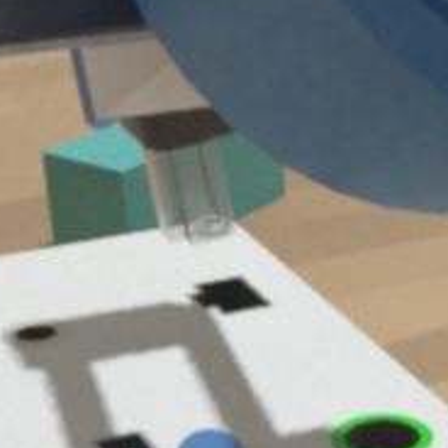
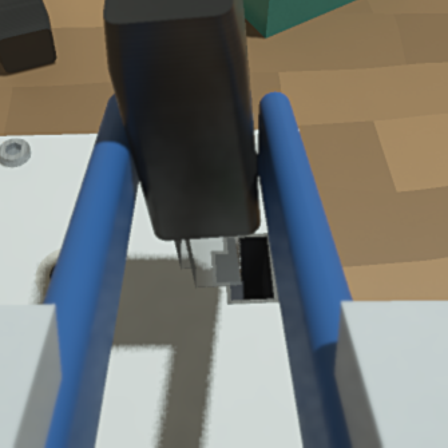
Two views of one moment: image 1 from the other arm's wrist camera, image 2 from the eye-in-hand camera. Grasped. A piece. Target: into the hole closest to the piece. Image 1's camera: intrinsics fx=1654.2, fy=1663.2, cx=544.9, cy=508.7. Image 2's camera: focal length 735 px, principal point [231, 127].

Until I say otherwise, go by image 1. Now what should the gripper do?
Tilt the piece's upper end 7° right, pivoting on its tip. Move the piece 3.7 mm right and 7.2 mm to the far side. Then slide it straight in.
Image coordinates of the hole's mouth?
[232, 295]
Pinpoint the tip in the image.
[202, 228]
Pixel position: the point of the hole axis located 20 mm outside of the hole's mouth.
[223, 169]
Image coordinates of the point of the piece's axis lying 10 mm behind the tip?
[188, 163]
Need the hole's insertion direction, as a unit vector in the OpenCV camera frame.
[-0.03, 0.86, 0.51]
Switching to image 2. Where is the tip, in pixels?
[218, 253]
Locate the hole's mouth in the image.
[249, 267]
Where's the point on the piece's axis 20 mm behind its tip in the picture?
[203, 167]
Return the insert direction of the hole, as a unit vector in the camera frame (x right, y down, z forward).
[-0.04, 0.66, 0.75]
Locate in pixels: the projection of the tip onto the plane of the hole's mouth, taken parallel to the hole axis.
[216, 298]
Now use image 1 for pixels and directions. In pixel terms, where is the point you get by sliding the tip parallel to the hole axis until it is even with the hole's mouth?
[208, 315]
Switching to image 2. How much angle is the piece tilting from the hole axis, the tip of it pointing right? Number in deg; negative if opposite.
7
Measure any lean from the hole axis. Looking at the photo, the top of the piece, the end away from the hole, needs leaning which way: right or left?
right
